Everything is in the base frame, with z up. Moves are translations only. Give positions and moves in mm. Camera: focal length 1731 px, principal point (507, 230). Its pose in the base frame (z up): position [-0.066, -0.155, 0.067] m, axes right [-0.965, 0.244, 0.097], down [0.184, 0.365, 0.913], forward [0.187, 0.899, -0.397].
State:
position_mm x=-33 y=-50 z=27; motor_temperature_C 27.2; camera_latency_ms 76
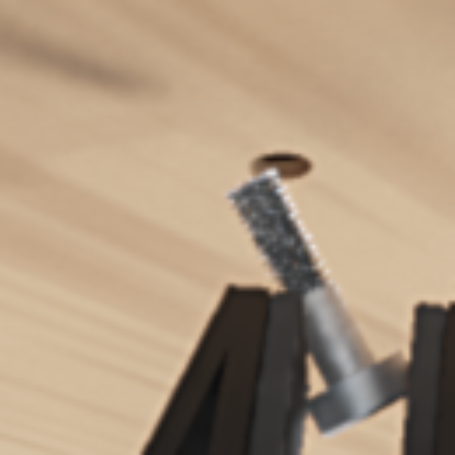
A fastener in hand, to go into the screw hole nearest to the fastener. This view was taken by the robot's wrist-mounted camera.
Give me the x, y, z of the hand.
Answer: x=-33 y=-50 z=27
